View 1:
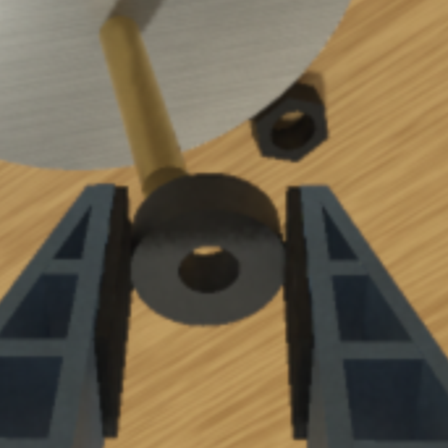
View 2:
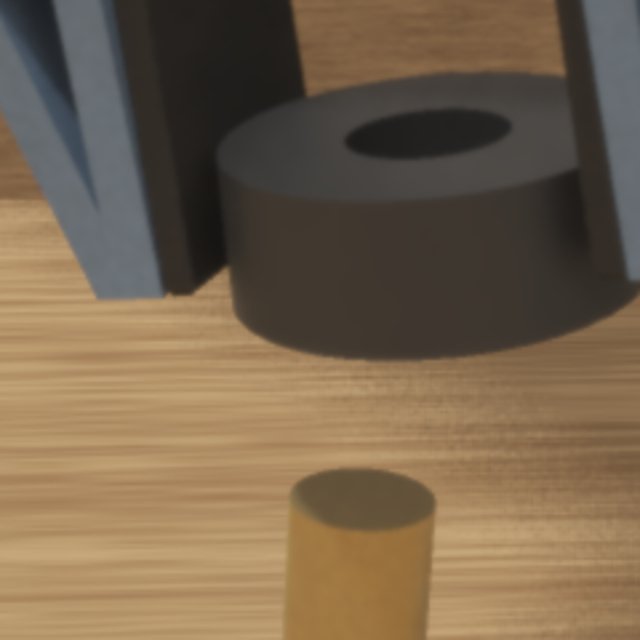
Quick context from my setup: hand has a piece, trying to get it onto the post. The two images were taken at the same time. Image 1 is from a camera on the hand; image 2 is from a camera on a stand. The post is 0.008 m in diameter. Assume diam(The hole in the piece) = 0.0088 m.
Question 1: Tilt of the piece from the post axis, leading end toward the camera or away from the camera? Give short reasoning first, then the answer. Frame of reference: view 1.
Leading end at (205, 231)
10 mm back along its center line: (209, 276)
If it were straight, that would be at (221, 276)
The difference has a component of 2.4 px toward the camera
At about 5.07 px/mm, that's 2.4 / 5.07 = 0.5 mm
Its back end leans asin(0.5 / 10) = 3° that way, so its leading end points away from the camera
=> away
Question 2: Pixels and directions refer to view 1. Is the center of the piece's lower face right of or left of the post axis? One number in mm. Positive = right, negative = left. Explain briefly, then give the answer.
Leading end at (205, 231), post at (167, 187)
Gap along the axis ≈ 12.7 mm
Pushed straight on, it lands at (188, 179)
Its miss has a component of 22.4 px right
Scale that way ≈ 6.35 px/mm
Offset = 22.4 / 6.35 = 3.5 mm
=> 3.5
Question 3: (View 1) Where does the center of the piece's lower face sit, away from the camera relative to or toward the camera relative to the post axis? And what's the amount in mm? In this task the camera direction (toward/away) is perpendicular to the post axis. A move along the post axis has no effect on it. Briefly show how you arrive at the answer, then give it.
View 1: leading end at (205, 231), post at (167, 187)
View 2: leading end at (441, 290), post at (362, 499)
Let g be the gap along the axis, d the offset away from view 1's camera, and s the offset to the right in view 1
s ≈ 3.5 mm
In view 1 it looks 8.0 mm out along the axis: 0.64 g + 0.77 d - 0.01 s = 8.0
In view 2 it looks 11.3 mm out along the axis: 0.9 g - 0.43 d - 0.06 s = 11.3
Solving: g = 12.7 mm, d = -0.1 mm
=> toward, 0.1 mm
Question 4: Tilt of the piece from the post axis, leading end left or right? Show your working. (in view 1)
Leading end at (205, 231)
10 mm back along its center line: (209, 276)
If it were straight, that would be at (221, 276)
The difference has a component of 10.8 px left
At about 7.1 px/mm, that's 10.8 / 7.1 = 1.5 mm
Its back end leans asin(1.5 / 10) = 9° that way, so its leading end points right
=> right
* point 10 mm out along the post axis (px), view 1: (179, 227)
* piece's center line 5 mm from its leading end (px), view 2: (433, 200)
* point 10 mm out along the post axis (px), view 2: (373, 331)
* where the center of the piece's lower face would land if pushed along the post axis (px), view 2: (426, 505)
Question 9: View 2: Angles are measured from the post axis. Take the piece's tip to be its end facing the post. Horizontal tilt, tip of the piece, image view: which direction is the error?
Right
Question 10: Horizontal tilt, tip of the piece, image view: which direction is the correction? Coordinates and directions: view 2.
Left
